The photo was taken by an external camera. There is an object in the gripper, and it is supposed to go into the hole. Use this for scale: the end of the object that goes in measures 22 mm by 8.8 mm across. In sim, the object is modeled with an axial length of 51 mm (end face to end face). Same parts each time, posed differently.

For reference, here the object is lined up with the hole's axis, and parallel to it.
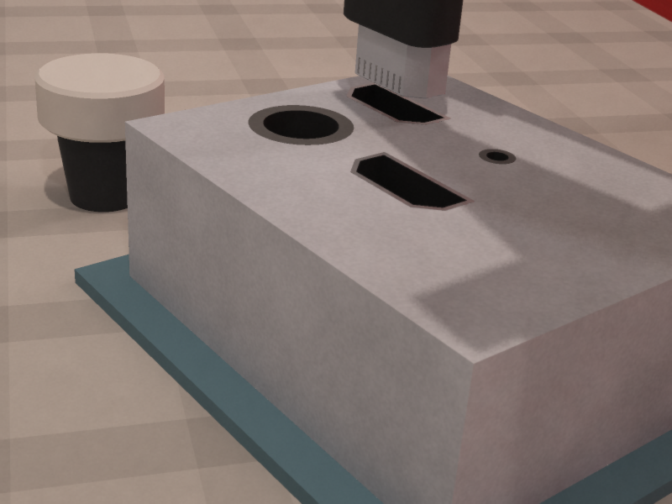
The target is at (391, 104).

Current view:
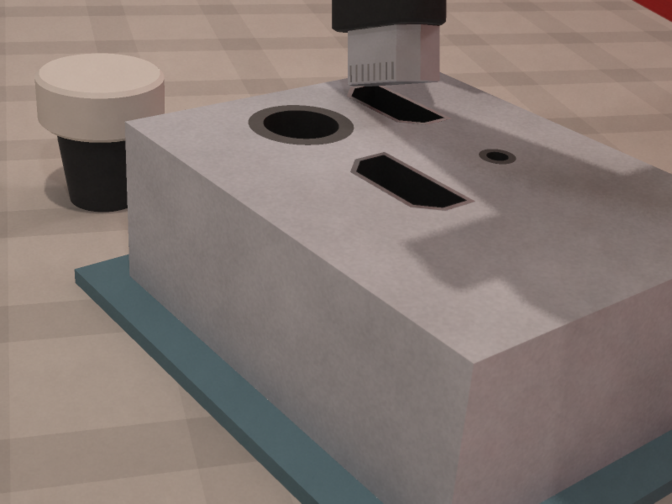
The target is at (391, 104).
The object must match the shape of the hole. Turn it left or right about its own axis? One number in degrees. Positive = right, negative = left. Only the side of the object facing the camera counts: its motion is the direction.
0

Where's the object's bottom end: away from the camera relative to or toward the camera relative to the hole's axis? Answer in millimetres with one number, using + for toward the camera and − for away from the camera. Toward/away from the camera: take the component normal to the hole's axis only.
+1.6

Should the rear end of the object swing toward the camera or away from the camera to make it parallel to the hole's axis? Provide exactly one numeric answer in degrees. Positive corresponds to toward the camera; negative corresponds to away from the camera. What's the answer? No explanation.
+22
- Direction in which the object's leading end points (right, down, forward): [0.00, 0.99, 0.11]
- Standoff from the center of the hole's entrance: 5.0 mm

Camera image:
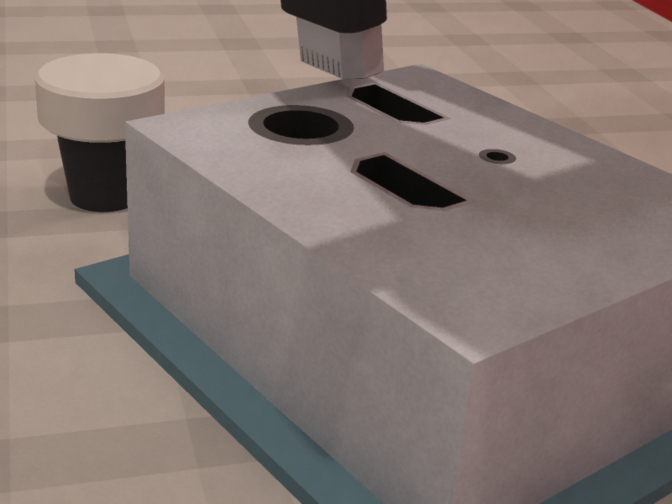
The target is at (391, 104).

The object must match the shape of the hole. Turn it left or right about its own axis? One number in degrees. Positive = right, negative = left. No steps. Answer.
0

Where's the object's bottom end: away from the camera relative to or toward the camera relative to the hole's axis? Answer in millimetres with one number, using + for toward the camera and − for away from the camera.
-13.7

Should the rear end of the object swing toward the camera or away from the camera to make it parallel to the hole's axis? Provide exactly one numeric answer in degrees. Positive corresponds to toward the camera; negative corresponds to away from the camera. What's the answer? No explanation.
-4
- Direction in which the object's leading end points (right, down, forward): [0.08, 0.85, 0.52]
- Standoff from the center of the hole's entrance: 3.1 mm

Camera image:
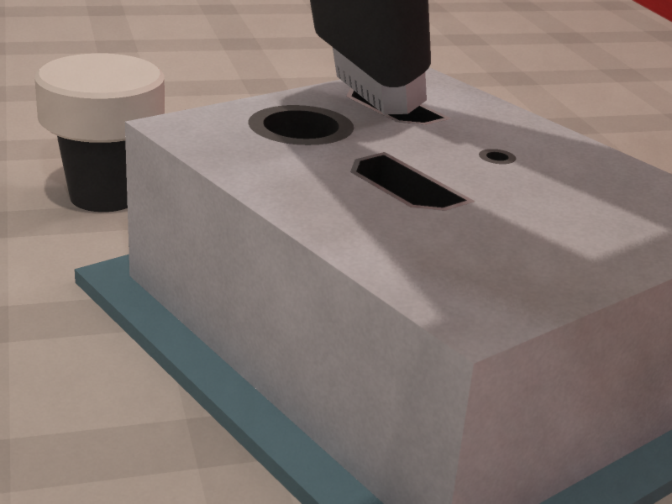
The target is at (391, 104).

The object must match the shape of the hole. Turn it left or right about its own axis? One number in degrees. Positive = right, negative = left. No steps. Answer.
-1

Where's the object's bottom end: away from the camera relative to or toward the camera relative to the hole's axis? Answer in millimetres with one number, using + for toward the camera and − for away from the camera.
-0.9

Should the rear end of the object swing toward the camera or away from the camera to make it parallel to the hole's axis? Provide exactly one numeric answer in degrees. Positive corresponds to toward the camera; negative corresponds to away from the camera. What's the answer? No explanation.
-27
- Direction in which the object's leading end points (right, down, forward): [0.11, 0.57, 0.82]
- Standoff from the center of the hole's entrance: 3.7 mm

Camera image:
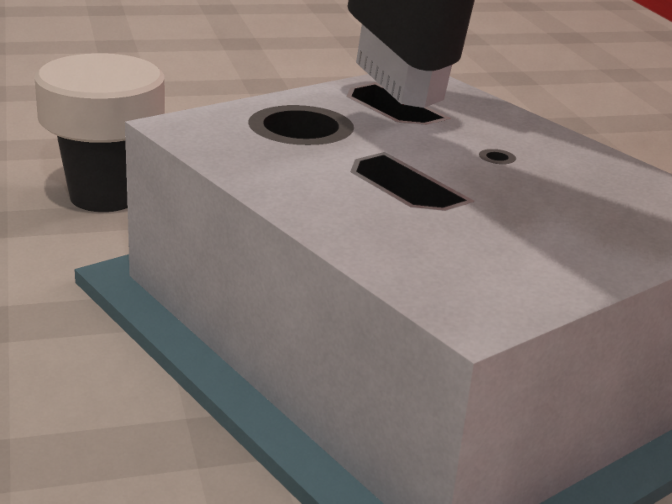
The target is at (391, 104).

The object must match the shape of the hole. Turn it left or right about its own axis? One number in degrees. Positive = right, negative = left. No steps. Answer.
0

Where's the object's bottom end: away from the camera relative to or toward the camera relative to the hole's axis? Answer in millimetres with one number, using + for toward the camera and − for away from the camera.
0.0

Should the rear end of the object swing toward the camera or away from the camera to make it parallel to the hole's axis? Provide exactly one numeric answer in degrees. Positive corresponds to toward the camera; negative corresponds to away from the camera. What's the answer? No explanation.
-18
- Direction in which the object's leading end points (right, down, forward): [-0.11, 0.68, 0.72]
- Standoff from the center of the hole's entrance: 5.9 mm

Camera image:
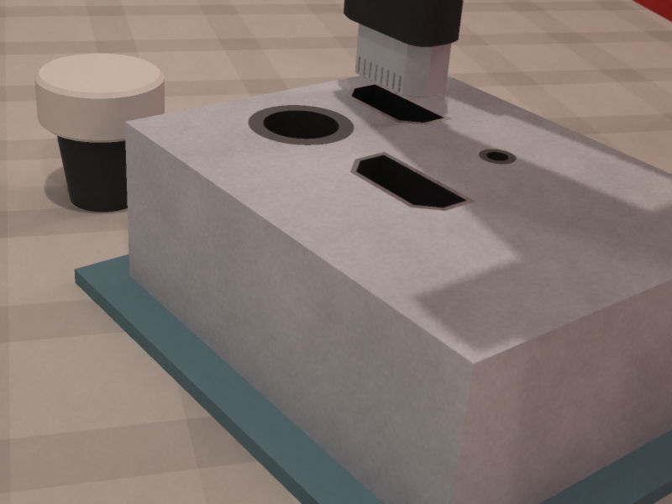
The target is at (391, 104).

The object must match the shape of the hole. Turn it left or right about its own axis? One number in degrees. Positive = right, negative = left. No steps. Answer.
0

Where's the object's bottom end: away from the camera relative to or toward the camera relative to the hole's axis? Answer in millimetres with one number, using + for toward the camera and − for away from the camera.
0.0

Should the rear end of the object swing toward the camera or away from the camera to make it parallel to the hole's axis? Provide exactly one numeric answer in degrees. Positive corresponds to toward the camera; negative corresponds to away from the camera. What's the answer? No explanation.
0
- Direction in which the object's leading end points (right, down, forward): [-0.07, 0.88, 0.48]
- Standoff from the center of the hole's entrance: 5.2 mm
